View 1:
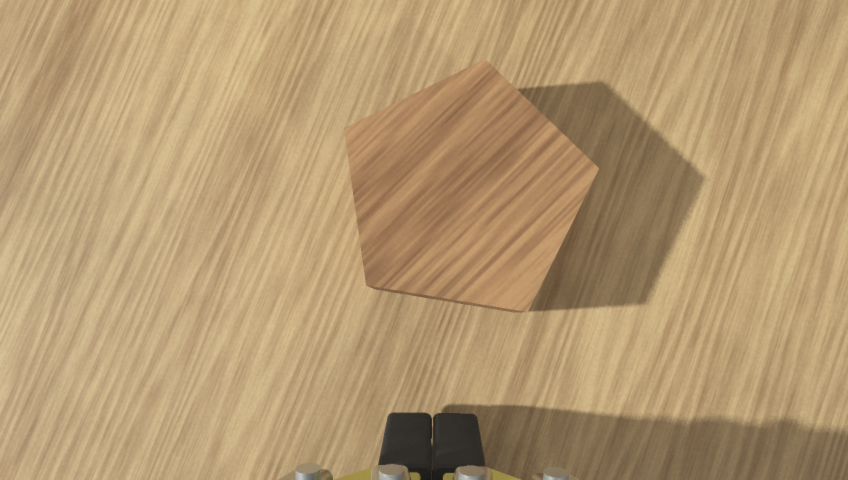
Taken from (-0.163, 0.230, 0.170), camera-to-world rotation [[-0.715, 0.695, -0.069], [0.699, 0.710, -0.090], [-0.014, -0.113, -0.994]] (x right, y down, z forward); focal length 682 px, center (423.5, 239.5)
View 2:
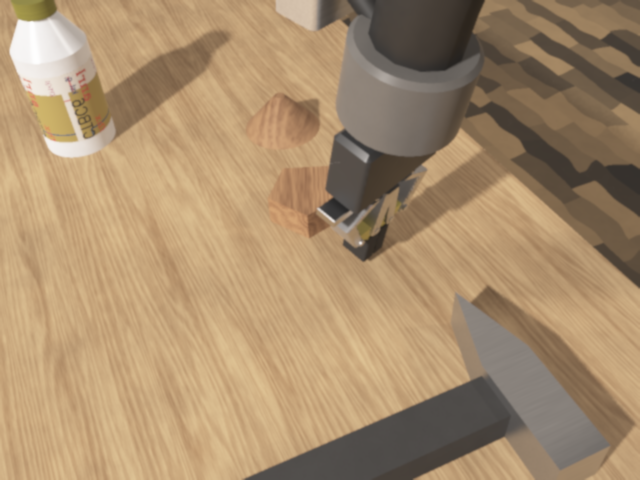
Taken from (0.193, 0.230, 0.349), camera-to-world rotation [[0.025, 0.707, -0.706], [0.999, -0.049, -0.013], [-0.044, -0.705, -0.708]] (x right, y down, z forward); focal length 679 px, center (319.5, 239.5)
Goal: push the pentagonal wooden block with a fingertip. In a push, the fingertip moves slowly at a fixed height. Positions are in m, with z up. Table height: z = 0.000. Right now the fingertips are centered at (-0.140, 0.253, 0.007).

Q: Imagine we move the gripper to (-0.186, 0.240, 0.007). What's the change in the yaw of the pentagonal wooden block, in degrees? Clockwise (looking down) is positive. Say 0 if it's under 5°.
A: -25

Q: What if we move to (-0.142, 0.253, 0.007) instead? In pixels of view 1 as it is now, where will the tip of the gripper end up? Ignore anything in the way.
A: (438, 449)

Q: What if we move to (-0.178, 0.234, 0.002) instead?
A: (489, 283)

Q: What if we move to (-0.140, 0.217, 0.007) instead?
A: (326, 344)

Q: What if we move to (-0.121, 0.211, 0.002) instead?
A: (255, 380)
